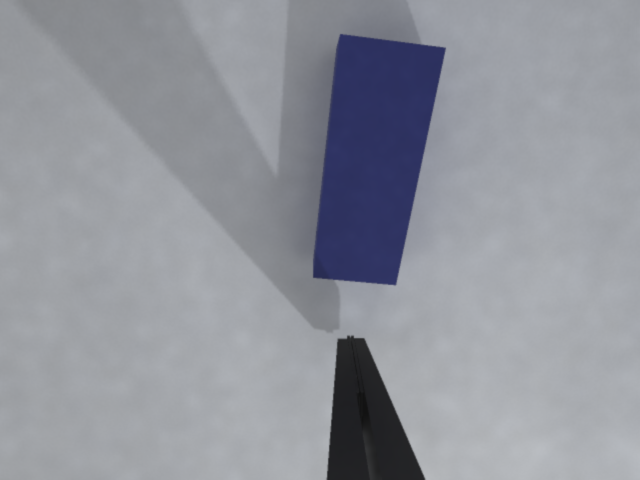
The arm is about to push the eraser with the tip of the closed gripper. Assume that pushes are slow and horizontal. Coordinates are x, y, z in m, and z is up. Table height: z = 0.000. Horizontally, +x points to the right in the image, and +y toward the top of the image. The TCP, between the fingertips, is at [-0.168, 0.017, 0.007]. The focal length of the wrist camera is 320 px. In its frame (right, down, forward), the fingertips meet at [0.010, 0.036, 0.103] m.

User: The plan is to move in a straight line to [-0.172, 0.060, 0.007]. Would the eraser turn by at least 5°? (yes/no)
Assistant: yes

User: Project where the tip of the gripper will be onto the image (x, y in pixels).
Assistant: [338, 225]

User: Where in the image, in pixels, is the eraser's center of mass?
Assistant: [367, 172]

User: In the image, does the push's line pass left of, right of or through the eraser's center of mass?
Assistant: Left of it

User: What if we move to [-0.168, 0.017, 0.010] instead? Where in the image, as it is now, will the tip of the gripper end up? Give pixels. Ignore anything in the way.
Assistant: [350, 359]

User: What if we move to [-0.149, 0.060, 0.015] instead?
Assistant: [430, 233]

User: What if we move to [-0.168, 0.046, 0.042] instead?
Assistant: [373, 348]
